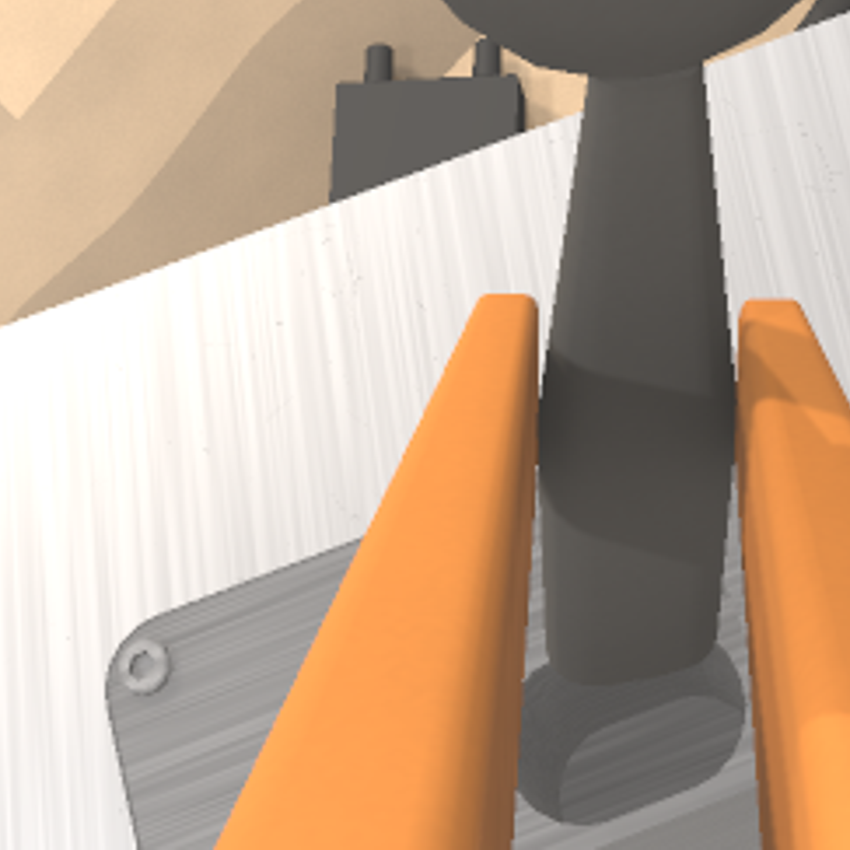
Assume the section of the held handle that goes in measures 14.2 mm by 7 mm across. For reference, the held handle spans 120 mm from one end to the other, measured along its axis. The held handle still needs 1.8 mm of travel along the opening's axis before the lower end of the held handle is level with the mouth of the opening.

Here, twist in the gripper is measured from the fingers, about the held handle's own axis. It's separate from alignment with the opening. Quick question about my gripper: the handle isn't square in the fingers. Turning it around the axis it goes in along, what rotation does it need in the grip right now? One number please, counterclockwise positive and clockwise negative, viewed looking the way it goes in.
-12°
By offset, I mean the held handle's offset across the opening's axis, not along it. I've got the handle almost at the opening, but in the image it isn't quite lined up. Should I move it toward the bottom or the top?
bottom
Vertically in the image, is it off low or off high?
High
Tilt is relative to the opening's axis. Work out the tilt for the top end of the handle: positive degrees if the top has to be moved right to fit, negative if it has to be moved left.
-7°
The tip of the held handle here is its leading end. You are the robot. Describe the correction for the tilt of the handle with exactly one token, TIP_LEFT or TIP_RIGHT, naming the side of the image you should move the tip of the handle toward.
TIP_RIGHT
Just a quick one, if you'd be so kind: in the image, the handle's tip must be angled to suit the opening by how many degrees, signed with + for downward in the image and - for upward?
-13°
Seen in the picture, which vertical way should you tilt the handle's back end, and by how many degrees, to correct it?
Down, 13°
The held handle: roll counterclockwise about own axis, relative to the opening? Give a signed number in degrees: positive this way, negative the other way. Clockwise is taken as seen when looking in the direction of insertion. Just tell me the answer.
-8
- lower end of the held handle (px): (631, 656)
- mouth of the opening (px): (623, 721)
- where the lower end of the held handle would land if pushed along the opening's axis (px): (633, 660)
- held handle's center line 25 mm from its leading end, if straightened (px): (594, 589)
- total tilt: 15 degrees
